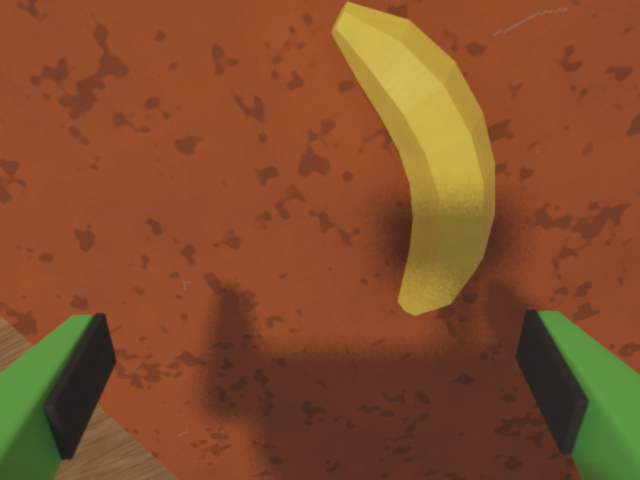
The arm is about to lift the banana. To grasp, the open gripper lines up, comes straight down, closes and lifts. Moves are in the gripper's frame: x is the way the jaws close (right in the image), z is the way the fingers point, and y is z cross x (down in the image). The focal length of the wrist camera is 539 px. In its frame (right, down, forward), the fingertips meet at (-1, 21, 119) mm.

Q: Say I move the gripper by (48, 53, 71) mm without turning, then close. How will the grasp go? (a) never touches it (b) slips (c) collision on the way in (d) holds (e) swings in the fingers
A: b
